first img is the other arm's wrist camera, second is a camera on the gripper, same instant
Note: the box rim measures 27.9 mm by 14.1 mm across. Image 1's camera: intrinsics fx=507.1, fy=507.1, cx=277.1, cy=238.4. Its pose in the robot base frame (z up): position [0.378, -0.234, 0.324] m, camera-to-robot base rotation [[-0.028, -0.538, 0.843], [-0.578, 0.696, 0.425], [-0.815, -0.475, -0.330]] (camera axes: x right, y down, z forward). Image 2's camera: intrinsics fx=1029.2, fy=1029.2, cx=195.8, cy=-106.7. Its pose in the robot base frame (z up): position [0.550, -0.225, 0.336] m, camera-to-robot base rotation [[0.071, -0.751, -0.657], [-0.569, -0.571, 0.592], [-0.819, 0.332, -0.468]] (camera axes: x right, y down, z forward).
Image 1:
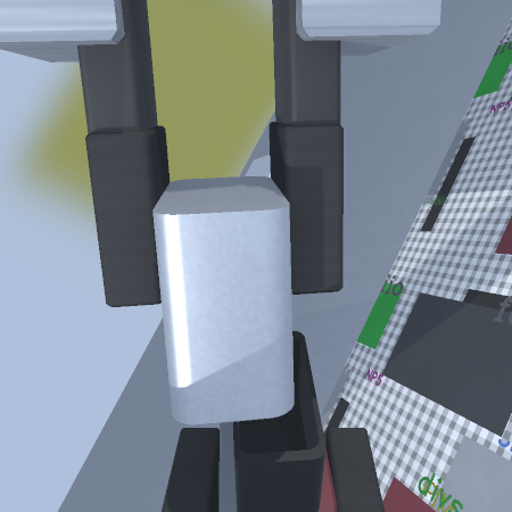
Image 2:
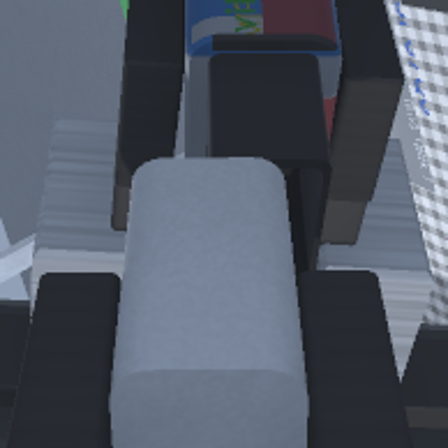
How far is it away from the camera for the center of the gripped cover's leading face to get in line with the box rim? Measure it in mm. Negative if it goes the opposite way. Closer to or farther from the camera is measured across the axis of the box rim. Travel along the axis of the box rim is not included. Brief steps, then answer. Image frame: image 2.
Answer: Image 2: leading end at (209, 263), box rim at (265, 225)
Image 1: leading end at (231, 366), box rim at (273, 388)
Let g be the gap along the axis, d the offset away from image 2's camera, and s the offset to the right in image 2
s ≈ -7.0 mm
In image 2 it looks 4.0 mm out along the axis: 0.86 g + 0.51 d + 0.02 s = 4.0
In image 1 it looks 3.4 mm out along the axis: 0.66 g - 0.75 d + 0.11 s = 3.4
Solving: g = 5.3 mm, d = -0.9 mm
Final answer: 0.9
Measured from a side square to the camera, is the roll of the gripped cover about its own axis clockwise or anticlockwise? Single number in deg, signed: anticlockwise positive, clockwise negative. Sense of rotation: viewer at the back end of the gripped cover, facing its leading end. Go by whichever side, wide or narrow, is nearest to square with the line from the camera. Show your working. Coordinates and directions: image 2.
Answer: Across its leading end, its midline runs from (135, 264) to (283, 263)
Square to the camera, that would run from (135, 263) to (283, 263)
So it's rolled about 0°
Final answer: 0
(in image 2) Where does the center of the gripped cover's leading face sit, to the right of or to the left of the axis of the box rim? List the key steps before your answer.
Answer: Leading end at (209, 263), box rim at (265, 225)
Gap along the axis ≈ 5.3 mm
Pushed straight on, it lands at (208, 223)
Its miss has a component of 56.8 px to the left
Scale that way ≈ 8.16 px/mm
Offset = 56.8 / 8.16 = 7.0 mm
Final answer: left
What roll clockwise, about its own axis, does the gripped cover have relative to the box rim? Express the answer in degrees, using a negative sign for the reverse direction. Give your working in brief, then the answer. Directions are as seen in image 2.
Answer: Across its leading end, its midline runs from (135, 264) to (283, 263)
Matched to the box rim, that would run from (135, 262) to (283, 264)
So it's rolled about 1° anticlockwise
Final answer: -1
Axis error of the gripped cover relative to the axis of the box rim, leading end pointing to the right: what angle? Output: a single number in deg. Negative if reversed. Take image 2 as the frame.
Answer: 0
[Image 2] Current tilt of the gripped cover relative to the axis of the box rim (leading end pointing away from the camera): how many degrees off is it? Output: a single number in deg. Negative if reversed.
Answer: 18
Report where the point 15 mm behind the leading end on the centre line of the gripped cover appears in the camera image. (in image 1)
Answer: (226, 280)
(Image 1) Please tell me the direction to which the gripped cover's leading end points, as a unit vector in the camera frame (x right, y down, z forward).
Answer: [0.03, 0.97, 0.26]
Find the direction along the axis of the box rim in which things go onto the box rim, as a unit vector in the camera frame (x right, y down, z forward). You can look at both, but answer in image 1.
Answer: [-0.02, 0.84, 0.54]
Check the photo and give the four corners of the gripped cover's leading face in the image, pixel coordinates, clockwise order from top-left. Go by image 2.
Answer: (130, 156), (285, 155), (281, 360), (140, 361)
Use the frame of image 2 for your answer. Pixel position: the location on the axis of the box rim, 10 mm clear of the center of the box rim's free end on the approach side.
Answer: (270, 303)
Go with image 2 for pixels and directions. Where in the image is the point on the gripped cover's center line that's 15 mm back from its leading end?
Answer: (209, 367)
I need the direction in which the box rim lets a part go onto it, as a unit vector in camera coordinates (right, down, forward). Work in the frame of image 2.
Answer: [-0.01, -0.66, 0.75]
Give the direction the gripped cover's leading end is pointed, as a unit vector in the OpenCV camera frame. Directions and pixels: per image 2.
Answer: [0.01, -0.40, 0.92]
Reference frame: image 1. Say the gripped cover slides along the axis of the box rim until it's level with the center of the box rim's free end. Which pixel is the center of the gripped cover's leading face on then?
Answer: (232, 388)
